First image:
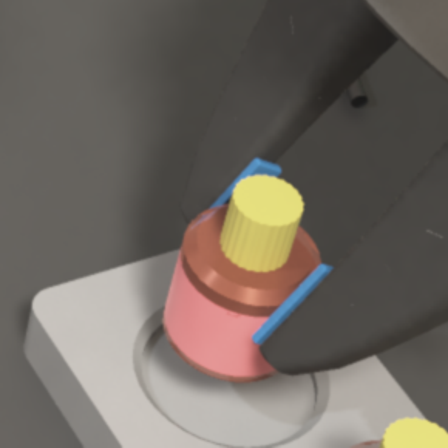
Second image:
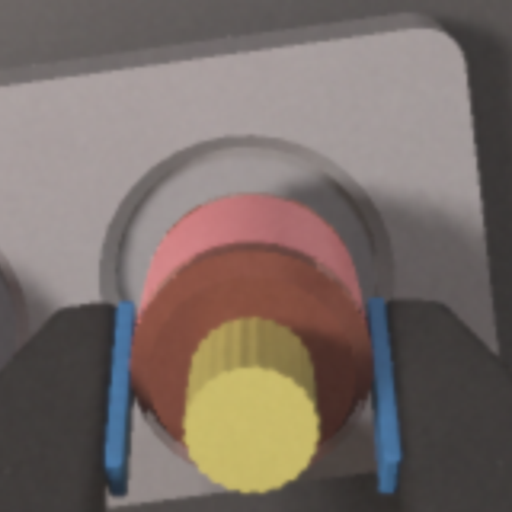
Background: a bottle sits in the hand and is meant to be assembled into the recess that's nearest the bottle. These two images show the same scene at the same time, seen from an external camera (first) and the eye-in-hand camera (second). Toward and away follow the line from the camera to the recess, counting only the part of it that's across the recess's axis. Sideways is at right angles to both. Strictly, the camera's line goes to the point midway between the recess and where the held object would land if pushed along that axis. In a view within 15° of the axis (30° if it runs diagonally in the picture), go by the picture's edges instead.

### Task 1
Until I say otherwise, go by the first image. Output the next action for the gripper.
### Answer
It's lined up and straight, so guide it straight in.
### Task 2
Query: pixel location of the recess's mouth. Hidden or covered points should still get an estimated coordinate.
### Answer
(230, 369)
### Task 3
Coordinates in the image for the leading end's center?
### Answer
(227, 337)
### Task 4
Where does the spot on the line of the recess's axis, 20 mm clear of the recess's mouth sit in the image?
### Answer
(251, 299)
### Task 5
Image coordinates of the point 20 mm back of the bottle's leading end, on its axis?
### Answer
(248, 265)
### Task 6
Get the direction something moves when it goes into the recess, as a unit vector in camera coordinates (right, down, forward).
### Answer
[-0.05, 0.76, 0.65]
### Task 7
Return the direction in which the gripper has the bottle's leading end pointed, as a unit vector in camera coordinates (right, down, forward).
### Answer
[-0.05, 0.75, 0.66]
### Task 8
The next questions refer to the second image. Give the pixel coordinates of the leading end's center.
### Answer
(252, 287)
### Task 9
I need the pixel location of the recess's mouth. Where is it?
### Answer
(247, 279)
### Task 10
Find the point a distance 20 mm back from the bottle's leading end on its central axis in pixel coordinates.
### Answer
(251, 354)
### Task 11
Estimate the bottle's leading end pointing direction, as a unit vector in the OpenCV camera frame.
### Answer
[0.00, -0.19, 0.98]
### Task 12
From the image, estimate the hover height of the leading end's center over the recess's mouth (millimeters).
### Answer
9.4
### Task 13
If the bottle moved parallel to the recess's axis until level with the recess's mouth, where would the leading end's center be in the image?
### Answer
(251, 260)
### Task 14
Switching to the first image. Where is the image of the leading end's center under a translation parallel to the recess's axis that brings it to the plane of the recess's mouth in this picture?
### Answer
(217, 369)
